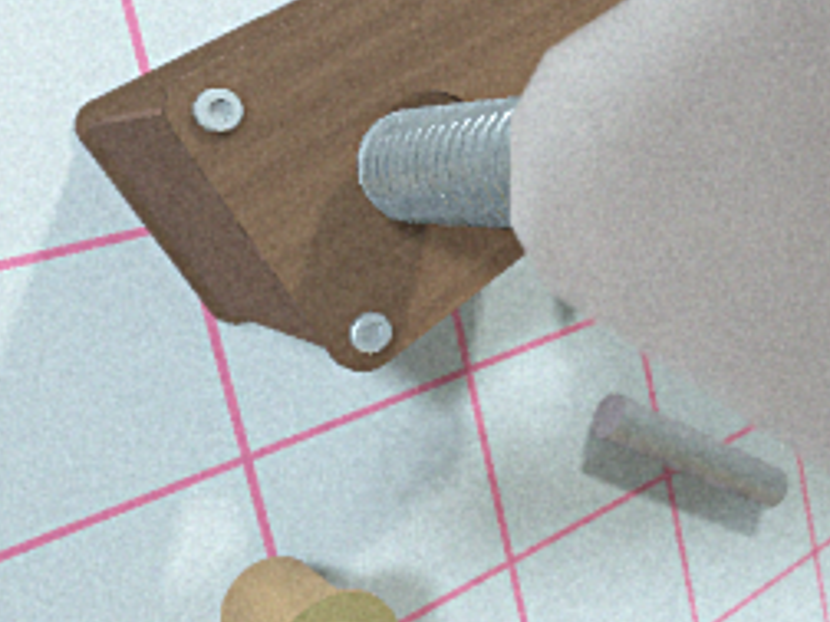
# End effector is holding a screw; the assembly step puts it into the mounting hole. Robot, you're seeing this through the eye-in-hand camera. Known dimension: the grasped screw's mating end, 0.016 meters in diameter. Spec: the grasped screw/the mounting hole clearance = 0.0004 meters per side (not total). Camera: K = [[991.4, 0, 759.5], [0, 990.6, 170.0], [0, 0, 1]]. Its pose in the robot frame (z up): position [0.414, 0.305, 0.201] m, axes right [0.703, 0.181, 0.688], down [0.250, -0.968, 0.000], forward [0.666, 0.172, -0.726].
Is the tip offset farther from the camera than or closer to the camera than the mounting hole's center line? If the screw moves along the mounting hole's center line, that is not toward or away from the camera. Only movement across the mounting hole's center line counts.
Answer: closer

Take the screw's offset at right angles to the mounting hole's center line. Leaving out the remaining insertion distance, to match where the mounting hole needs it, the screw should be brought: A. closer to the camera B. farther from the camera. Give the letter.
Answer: B

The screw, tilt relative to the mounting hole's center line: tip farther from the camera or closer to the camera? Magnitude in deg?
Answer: 0°

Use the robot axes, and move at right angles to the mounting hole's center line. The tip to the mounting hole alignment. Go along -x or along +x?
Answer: +x

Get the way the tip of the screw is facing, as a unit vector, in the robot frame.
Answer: [0.00, 0.00, -1.00]

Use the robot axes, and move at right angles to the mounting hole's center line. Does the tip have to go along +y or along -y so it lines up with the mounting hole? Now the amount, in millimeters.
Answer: 4.4 mm +y

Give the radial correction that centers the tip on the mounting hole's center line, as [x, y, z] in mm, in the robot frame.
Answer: [5.7, 4.4, 0.0]

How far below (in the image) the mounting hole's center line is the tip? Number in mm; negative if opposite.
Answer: 2.6

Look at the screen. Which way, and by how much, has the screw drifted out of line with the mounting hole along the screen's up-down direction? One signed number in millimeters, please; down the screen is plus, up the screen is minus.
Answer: +2.6 mm

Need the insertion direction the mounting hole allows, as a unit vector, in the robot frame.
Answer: [0.00, 0.00, -1.00]
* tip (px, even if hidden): (411, 165)
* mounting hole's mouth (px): (434, 147)
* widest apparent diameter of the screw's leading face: 104 px
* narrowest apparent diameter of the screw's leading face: 100 px
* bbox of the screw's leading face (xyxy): [359, 114, 459, 217]
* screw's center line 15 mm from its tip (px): (462, 164)
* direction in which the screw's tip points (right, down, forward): [-0.69, 0.00, 0.73]
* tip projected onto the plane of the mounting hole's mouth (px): (390, 165)
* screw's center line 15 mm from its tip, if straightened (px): (462, 165)
